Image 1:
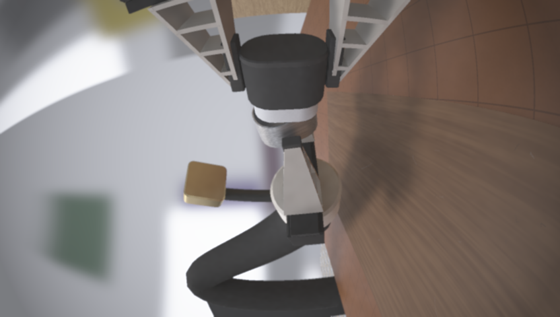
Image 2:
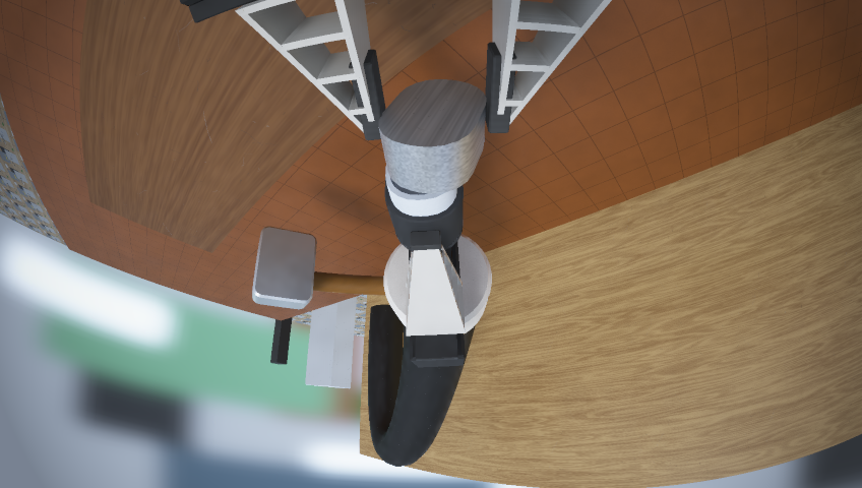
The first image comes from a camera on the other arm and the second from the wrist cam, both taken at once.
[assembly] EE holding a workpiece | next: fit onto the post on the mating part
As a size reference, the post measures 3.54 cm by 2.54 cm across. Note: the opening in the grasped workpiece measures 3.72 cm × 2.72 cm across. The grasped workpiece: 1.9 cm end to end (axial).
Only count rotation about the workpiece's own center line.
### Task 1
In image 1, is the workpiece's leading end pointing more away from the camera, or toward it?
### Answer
Toward
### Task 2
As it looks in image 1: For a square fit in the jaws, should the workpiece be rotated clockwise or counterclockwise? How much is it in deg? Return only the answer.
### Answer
22.1° clockwise
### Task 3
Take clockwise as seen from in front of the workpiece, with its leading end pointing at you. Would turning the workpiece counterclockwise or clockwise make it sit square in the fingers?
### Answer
Clockwise
